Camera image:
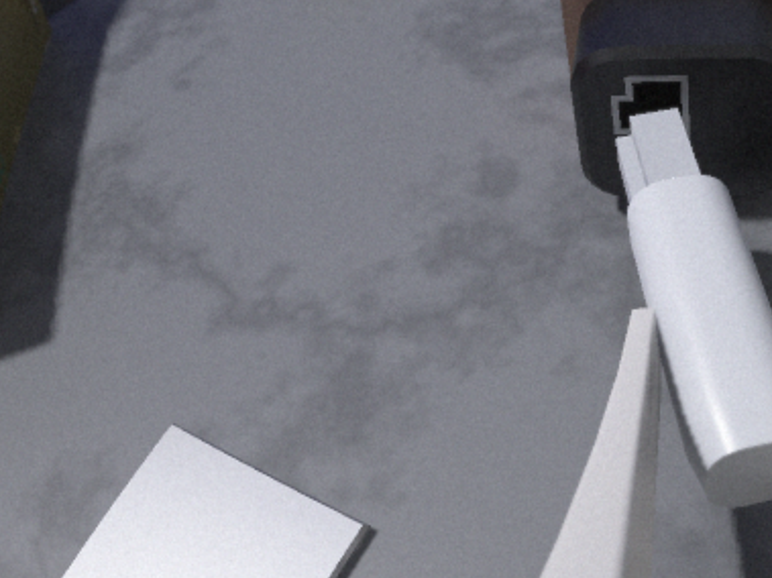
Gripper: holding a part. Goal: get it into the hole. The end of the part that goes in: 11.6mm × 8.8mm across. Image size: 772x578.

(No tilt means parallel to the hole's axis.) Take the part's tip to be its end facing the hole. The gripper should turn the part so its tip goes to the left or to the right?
So the tip goes to the right.
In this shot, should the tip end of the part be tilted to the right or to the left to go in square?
It should be tilted to the right.
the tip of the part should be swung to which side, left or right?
right
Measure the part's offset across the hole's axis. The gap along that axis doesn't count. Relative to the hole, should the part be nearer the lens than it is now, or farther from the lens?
Farther
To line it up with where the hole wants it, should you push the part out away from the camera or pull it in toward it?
Push out
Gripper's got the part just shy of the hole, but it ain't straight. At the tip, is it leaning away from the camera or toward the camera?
Away
